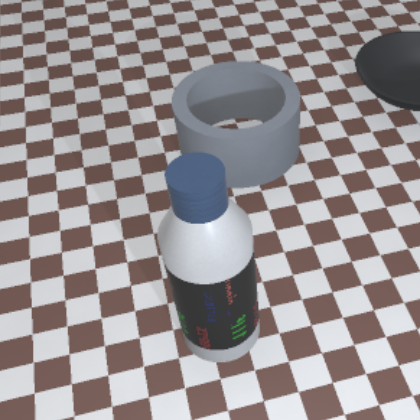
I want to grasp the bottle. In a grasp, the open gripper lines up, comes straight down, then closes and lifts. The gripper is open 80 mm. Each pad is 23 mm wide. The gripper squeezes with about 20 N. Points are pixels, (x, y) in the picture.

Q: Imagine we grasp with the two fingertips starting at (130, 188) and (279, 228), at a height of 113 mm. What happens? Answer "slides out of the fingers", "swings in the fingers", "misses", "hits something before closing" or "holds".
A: holds
